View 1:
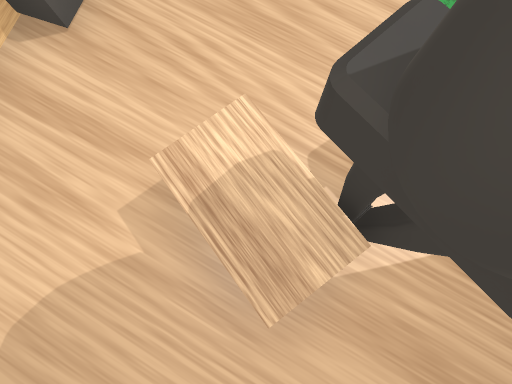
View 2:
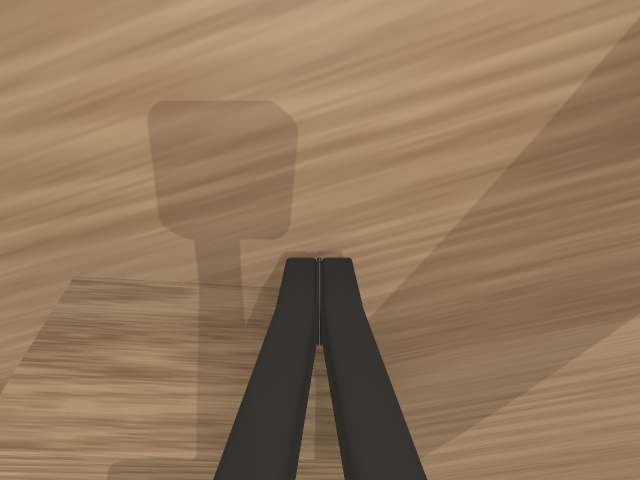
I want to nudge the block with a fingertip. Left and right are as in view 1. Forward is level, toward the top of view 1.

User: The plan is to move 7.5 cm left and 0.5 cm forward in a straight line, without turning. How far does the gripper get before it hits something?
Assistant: About 0.7 cm
